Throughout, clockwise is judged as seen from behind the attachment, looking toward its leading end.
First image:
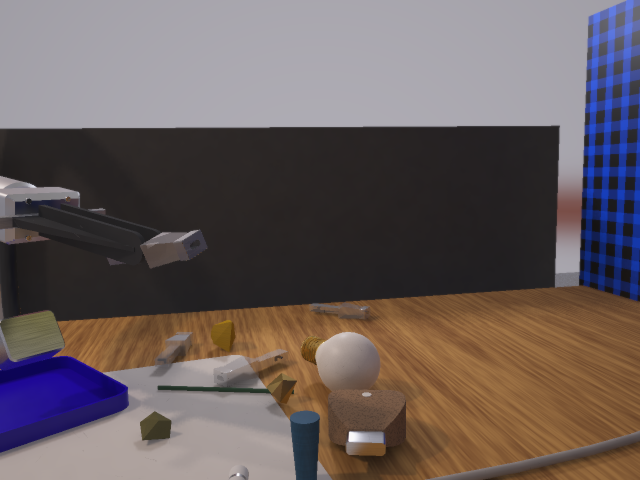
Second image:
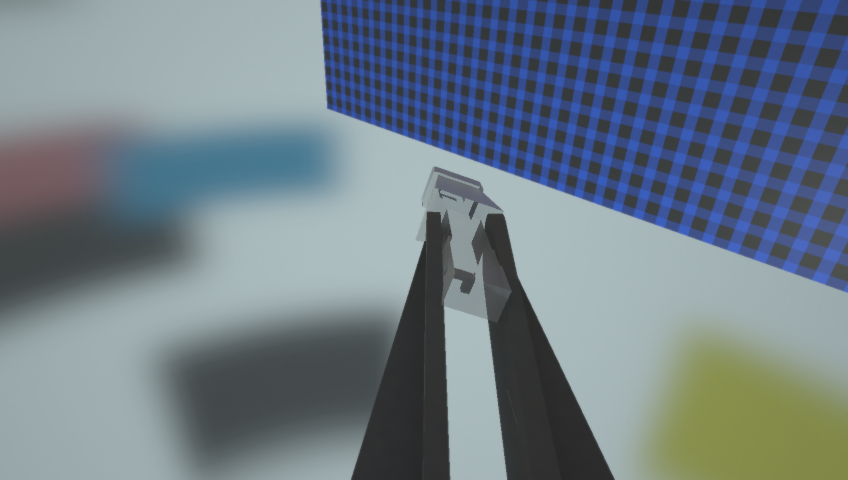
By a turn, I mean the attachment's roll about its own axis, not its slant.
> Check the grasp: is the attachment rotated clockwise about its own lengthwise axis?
yes
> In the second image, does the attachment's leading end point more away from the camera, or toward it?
away
